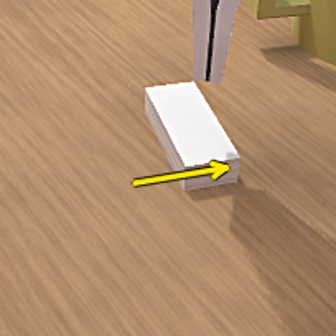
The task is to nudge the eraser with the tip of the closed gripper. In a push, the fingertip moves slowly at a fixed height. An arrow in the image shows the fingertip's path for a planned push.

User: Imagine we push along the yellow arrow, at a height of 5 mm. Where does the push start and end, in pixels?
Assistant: From (135, 183) to (226, 167)

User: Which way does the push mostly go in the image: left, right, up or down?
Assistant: right

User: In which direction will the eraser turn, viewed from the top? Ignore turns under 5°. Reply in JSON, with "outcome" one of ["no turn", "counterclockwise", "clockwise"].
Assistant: {"outcome": "counterclockwise"}
